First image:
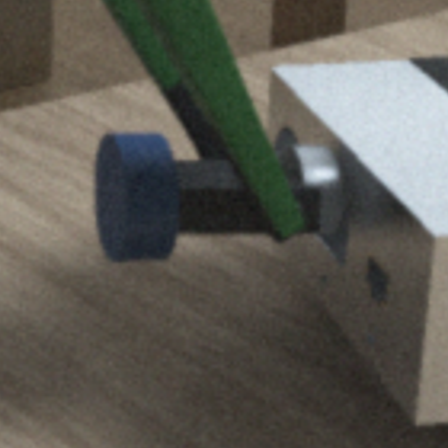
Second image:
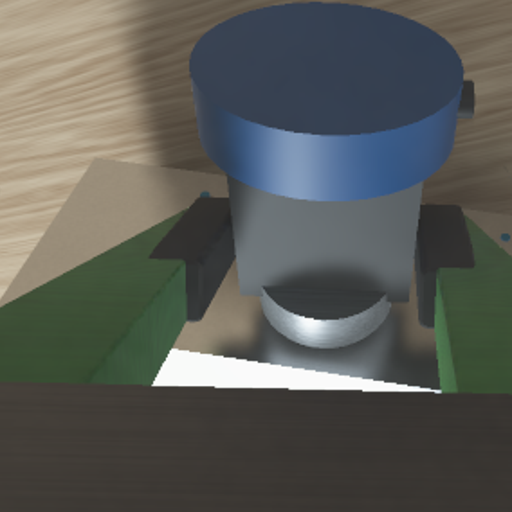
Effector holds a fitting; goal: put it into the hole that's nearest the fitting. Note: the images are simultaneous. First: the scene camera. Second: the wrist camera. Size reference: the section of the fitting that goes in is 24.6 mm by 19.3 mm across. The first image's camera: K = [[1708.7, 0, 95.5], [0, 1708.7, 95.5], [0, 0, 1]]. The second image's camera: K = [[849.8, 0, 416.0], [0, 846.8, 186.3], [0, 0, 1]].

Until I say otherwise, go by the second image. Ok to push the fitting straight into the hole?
Not yet. Tilt the fitting's back end 3° farther from the camera, pivoting on its tip. Twist it 9° clockwise, as seen from its back end. Move the fitting 2 mm right and 7 mm farther from the camera. Then slide it straight in.
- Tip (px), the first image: (326, 195)
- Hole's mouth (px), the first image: (329, 222)
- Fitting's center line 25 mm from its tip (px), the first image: (228, 195)
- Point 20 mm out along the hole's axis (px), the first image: (252, 227)
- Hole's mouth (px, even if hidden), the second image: (336, 271)
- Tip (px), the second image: (327, 295)
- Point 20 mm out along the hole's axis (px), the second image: (335, 197)
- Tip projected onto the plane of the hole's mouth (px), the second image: (327, 301)
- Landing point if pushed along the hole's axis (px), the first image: (332, 195)
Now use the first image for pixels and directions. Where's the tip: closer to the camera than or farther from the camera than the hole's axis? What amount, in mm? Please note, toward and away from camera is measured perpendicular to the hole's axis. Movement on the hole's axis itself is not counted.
3 mm closer
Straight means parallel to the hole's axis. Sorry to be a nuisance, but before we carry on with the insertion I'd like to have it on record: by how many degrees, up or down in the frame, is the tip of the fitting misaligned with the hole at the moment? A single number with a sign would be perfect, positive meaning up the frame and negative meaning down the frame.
-3°
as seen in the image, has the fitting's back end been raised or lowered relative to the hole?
it's been raised.
